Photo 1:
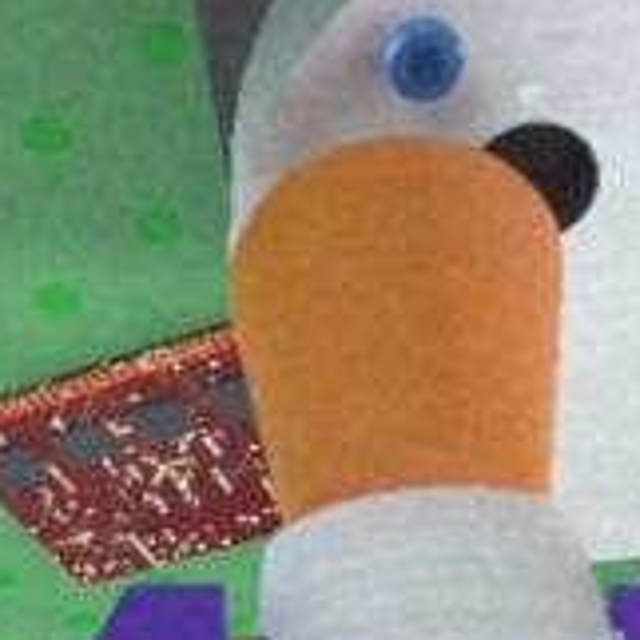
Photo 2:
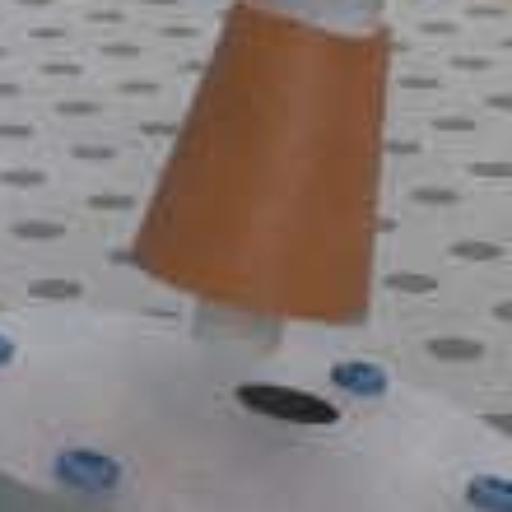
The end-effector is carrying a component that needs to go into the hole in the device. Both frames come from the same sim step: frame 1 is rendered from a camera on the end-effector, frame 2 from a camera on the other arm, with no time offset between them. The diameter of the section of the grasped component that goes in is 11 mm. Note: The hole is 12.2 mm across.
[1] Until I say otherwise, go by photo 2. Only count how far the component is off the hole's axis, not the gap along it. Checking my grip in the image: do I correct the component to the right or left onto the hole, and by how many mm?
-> Right, 7.8 mm

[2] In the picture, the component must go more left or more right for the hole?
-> More right

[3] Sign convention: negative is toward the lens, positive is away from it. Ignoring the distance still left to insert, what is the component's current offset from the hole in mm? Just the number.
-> 10.4

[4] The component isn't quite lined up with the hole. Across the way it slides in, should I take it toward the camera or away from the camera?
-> toward

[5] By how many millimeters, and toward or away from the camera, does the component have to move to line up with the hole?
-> 10.4 mm toward the camera.
